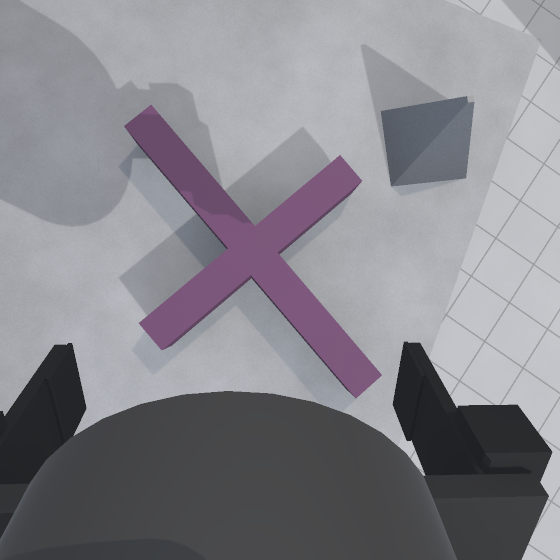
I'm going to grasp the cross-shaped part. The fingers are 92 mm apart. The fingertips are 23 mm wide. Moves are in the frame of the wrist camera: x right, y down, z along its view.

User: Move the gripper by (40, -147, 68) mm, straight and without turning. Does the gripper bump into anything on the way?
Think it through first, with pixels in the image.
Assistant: Path of the gripper's tip: (241, 375) to (346, 9)
Height above the table: 105 mm to 48 mm
Nothing is in the way.
Answer: No.

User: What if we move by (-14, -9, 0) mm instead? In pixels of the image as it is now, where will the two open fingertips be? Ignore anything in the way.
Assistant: (31, 346) and (350, 344)
